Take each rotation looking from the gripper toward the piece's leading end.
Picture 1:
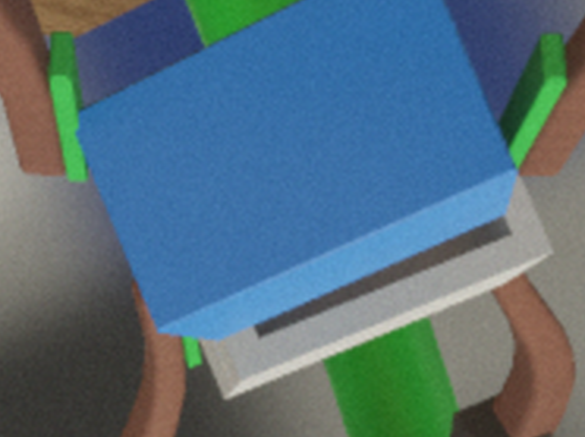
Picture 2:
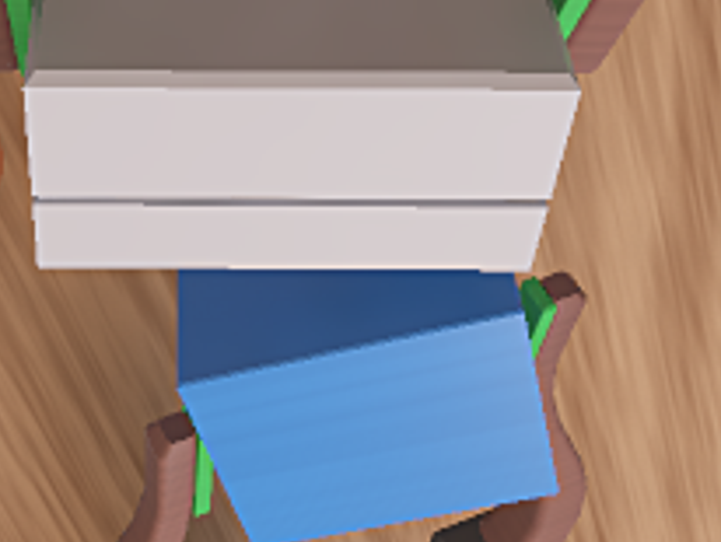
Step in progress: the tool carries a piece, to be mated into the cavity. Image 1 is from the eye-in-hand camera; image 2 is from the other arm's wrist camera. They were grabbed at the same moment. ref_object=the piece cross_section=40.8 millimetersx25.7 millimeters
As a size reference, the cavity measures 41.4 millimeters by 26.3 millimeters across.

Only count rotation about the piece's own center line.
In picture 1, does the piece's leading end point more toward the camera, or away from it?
away

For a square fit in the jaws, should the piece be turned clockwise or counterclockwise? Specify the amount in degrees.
clockwise, 23.3°

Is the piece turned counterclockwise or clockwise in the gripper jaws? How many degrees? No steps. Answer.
counterclockwise, 23.3°
